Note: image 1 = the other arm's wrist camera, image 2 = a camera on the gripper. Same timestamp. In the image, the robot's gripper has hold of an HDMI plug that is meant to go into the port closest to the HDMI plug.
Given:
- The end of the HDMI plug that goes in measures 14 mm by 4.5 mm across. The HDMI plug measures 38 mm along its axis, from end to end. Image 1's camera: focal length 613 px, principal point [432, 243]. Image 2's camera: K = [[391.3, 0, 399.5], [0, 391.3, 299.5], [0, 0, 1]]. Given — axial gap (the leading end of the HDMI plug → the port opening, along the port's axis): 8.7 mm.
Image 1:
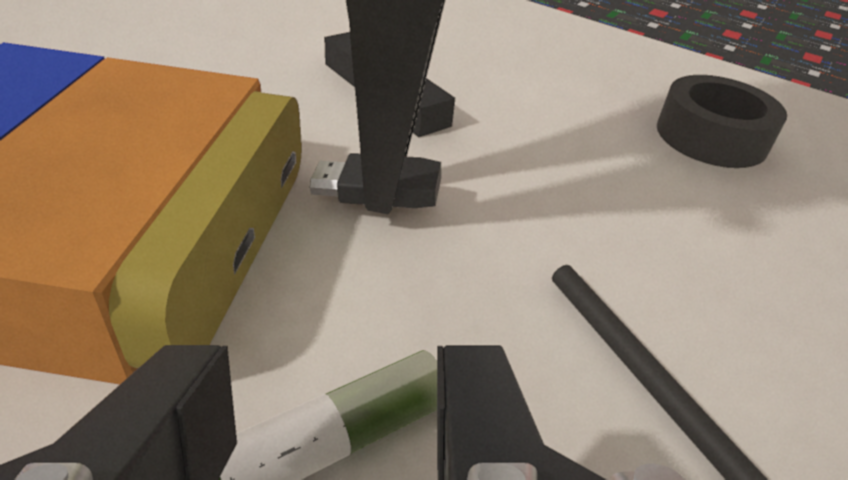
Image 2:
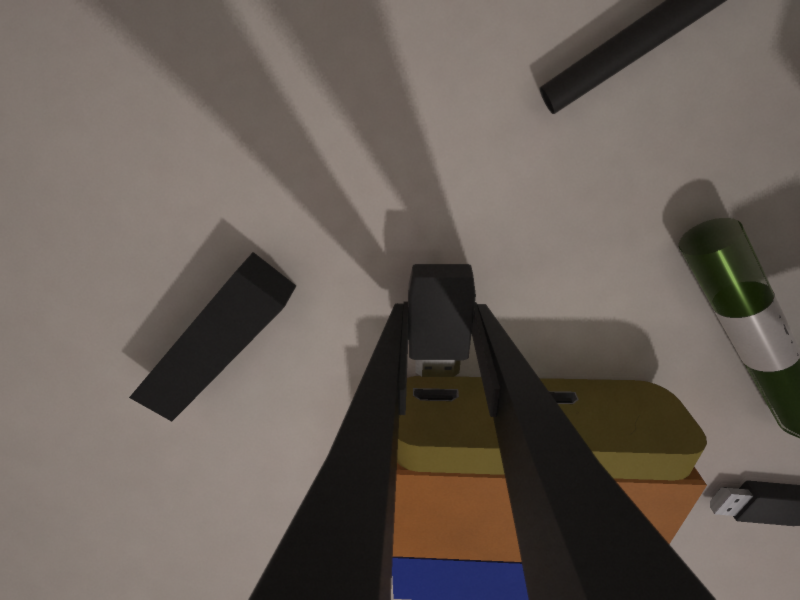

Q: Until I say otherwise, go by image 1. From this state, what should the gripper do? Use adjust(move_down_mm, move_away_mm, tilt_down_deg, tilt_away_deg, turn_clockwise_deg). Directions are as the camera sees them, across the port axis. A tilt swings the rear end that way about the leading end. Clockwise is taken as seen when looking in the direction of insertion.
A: adjust(-1.1, -0.5, 4, 3, 1)
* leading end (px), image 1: [315, 175]
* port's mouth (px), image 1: [288, 167]
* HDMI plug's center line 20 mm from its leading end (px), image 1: [378, 179]
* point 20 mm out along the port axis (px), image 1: [351, 176]
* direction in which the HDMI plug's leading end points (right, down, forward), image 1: [-0.99, -0.08, 0.10]
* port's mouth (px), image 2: [435, 394]
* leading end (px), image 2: [437, 372]
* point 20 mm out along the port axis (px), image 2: [437, 346]
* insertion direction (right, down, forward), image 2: [0.02, 0.86, 0.52]
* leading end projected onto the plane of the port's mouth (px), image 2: [436, 392]
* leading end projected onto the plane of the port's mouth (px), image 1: [288, 171]
